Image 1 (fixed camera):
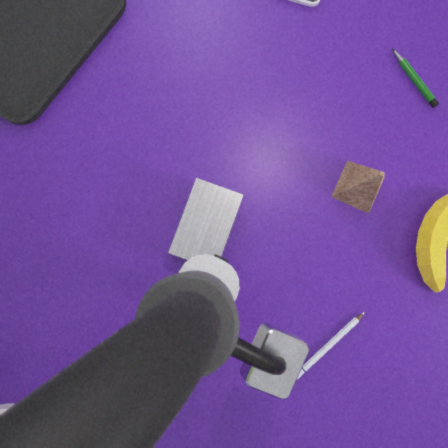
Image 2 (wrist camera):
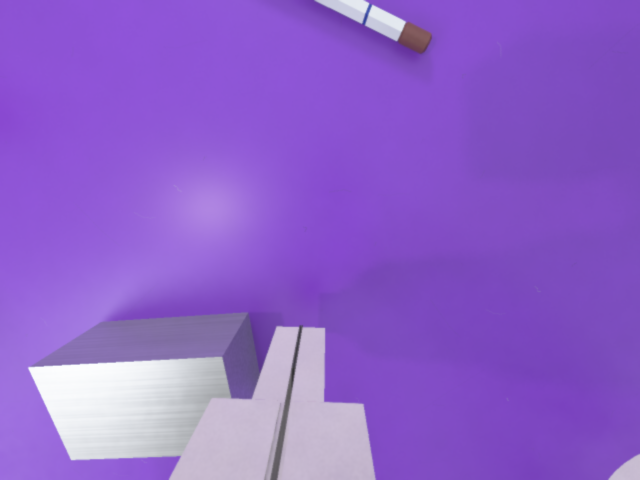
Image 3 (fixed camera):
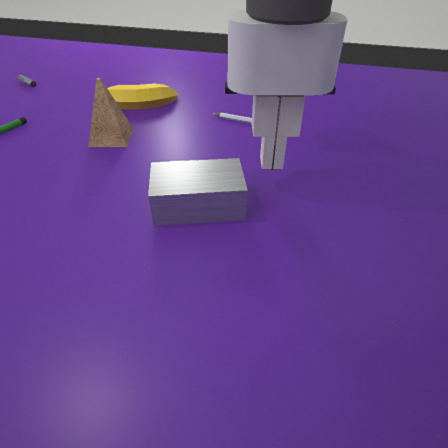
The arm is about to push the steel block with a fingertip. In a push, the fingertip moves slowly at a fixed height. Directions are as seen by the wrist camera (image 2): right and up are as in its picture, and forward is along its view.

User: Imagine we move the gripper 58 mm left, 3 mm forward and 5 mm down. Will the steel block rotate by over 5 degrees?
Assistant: Yes

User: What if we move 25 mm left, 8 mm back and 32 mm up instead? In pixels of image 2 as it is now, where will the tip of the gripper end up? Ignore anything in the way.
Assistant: (240, 280)
